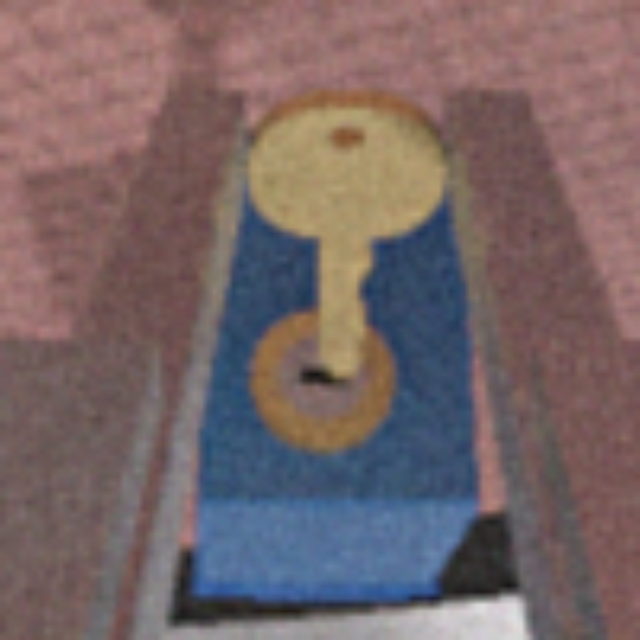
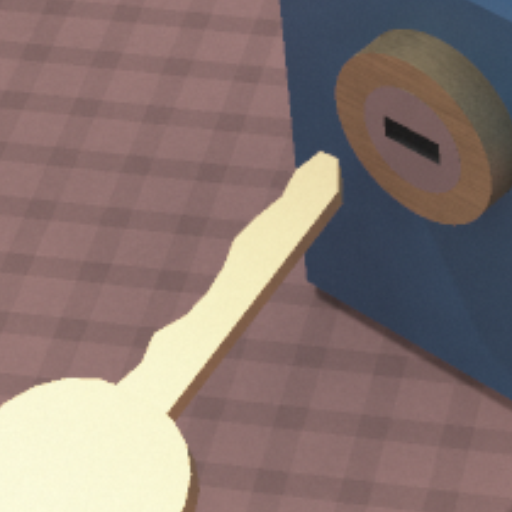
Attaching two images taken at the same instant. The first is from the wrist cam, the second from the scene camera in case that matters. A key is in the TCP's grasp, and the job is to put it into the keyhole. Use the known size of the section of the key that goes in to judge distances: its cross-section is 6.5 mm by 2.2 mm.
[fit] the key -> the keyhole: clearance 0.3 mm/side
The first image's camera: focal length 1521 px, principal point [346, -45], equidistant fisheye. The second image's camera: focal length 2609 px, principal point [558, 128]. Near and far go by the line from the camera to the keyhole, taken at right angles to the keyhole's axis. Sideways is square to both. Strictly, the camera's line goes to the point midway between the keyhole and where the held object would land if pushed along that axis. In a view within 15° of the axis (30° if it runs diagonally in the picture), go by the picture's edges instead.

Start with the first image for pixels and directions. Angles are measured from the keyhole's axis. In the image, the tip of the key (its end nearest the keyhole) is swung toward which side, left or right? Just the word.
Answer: right
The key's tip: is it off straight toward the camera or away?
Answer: Toward, by 14°.
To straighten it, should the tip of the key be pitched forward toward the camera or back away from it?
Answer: The tip should be pitched back away from the camera.
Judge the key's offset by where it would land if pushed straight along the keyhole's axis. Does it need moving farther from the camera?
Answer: Yes.
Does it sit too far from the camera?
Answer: No.
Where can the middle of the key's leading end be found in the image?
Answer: [346, 370]
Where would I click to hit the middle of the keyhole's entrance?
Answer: [323, 376]
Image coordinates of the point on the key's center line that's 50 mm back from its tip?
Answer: [346, 113]
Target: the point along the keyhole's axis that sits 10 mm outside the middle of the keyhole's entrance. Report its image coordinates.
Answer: [327, 352]
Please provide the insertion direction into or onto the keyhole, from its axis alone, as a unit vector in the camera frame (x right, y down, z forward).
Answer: [-0.07, 0.57, 0.82]
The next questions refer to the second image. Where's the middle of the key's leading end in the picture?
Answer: [331, 161]
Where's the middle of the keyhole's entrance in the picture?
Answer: [412, 140]
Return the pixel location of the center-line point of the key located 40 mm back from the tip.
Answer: [76, 489]
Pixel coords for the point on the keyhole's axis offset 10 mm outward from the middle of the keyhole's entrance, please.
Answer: [345, 195]
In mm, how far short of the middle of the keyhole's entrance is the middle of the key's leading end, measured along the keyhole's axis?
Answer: 8.9 mm
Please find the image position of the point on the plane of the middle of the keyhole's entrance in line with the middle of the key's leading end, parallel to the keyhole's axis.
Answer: [391, 112]
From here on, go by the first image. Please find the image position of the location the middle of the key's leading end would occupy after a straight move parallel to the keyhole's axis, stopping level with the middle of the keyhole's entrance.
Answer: [341, 391]
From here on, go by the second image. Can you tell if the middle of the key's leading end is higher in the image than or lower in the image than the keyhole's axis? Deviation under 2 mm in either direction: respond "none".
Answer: Higher
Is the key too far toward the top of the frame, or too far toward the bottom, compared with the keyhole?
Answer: Too far toward the top
